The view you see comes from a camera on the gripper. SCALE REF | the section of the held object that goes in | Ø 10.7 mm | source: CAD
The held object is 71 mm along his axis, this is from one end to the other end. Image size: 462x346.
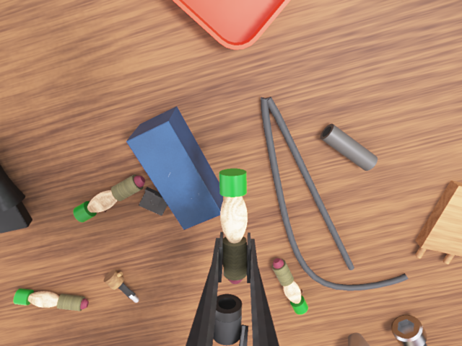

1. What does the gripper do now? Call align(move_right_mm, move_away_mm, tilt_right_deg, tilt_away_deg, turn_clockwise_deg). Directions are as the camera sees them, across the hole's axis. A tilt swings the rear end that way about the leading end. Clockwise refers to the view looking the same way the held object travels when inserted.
align(-4.9, -2.1, 2, -1, 0)

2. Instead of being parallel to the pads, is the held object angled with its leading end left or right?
right

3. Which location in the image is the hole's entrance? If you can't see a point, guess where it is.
[227, 303]

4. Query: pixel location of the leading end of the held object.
[235, 281]

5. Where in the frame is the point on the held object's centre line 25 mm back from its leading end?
[234, 244]

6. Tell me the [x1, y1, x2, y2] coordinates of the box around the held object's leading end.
[230, 278, 240, 284]

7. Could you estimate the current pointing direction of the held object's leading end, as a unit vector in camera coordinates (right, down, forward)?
[0.02, 0.96, 0.29]

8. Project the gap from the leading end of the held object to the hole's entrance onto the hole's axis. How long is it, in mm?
14.9 mm

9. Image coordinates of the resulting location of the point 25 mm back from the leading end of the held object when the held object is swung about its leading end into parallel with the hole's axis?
[236, 245]

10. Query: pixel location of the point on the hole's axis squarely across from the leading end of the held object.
[227, 283]

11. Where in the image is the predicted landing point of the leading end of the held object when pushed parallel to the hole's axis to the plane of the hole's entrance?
[234, 301]
